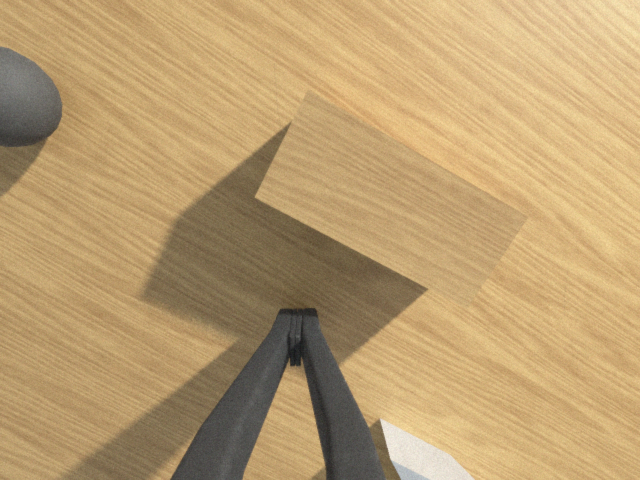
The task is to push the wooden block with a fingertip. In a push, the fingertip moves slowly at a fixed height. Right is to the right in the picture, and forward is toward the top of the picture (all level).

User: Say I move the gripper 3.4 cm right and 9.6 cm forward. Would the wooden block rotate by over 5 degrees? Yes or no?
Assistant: Yes

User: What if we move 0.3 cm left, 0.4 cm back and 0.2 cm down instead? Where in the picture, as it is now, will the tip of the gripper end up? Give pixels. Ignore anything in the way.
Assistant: [292, 327]

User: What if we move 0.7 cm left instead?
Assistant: [285, 321]
